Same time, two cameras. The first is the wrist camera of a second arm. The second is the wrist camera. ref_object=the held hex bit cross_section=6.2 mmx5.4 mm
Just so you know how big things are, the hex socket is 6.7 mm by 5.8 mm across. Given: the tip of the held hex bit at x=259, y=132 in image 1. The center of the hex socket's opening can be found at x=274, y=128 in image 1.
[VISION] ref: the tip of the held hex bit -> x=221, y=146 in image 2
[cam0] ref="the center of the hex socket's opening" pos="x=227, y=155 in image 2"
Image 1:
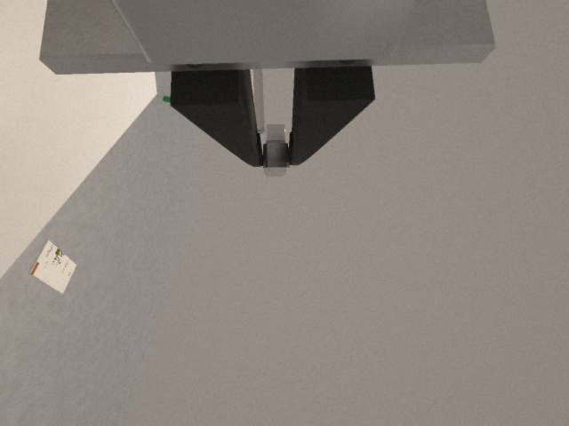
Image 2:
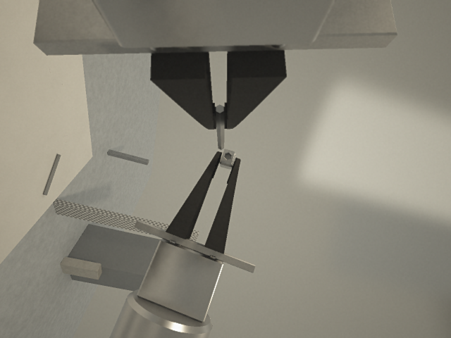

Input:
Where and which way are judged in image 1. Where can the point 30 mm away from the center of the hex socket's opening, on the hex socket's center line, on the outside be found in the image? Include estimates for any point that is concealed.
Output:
x=273, y=73

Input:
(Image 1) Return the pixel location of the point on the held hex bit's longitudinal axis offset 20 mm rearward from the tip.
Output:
x=257, y=97

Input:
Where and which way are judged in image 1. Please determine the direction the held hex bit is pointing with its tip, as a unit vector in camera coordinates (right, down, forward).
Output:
[0.05, 0.99, -0.12]

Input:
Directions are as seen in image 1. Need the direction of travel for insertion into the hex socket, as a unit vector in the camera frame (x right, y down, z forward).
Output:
[0.03, 0.99, -0.10]

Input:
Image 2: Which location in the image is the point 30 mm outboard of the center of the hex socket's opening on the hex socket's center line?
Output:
x=228, y=146

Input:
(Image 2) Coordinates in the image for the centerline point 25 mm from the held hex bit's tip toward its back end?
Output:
x=220, y=136

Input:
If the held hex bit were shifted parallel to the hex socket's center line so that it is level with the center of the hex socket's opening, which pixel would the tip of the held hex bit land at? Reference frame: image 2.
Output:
x=221, y=146

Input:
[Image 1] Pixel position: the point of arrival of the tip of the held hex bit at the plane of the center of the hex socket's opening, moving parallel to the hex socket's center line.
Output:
x=259, y=133

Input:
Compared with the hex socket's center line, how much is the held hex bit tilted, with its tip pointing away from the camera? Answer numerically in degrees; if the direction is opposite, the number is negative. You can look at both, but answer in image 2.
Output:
-1

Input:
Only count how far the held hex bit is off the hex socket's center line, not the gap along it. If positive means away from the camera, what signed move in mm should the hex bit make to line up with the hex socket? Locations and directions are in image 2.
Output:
-8 mm

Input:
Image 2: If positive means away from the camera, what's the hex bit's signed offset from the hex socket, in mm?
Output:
+8 mm

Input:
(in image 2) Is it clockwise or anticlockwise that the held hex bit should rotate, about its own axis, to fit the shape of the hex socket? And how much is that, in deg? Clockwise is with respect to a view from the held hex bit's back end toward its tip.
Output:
Hard to tell from this view: probably between 34° clockwise and 1° anticlockwise. A closer look or another angle would help.
